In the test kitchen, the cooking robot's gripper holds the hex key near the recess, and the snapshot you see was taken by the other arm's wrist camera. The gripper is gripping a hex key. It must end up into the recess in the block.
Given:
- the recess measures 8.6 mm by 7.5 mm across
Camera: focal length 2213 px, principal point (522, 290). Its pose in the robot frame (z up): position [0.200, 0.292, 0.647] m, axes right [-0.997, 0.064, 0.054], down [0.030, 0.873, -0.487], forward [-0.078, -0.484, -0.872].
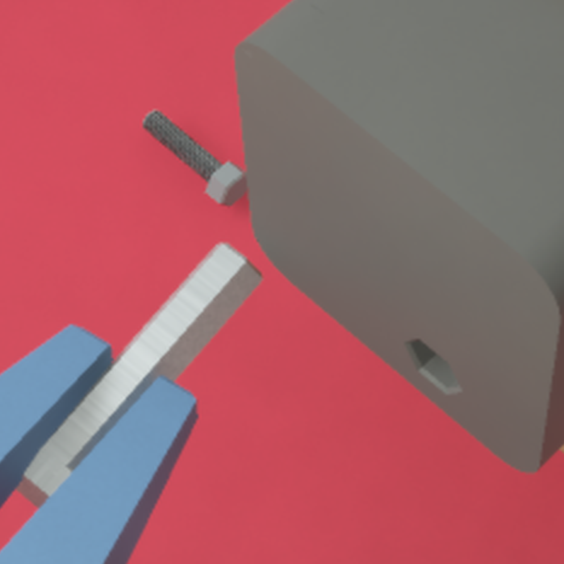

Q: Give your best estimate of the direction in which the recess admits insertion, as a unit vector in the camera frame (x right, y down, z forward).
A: [0.67, -0.63, 0.39]
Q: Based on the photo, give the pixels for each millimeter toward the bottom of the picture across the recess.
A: 8.2
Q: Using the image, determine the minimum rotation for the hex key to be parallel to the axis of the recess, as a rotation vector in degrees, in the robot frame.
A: [9, -9, -2]
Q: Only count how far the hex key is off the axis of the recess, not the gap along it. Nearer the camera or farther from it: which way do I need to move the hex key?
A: Nearer the camera.
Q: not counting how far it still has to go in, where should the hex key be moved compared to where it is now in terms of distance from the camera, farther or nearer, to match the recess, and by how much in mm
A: nearer, 23.2 mm
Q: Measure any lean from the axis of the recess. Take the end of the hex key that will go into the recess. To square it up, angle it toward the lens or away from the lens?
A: Away from the lens
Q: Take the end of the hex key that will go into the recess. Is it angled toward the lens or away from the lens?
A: Toward the lens
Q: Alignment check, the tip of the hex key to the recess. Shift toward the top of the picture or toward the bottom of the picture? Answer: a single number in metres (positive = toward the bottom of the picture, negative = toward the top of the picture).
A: 0.0263
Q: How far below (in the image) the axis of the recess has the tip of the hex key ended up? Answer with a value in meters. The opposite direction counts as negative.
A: -0.0263
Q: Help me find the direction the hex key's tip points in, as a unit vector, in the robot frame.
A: [-0.67, -0.71, 0.22]
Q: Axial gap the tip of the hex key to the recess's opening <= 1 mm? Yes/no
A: yes
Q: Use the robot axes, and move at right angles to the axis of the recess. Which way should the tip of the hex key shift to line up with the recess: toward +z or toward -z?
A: +z
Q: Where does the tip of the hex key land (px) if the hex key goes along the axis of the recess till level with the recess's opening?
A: (247, 254)
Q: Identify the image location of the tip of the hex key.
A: (242, 259)
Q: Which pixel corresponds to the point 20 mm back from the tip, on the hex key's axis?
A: (140, 374)
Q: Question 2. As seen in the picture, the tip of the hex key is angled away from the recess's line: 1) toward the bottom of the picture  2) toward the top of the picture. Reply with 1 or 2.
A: 2
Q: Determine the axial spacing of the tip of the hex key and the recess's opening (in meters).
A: 0.0009 m
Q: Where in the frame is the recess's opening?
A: (432, 366)
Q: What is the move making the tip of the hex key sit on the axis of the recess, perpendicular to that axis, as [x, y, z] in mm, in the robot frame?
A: [-23.1, 23.5, 12.0]
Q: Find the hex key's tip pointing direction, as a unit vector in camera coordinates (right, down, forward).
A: [0.63, -0.75, 0.21]
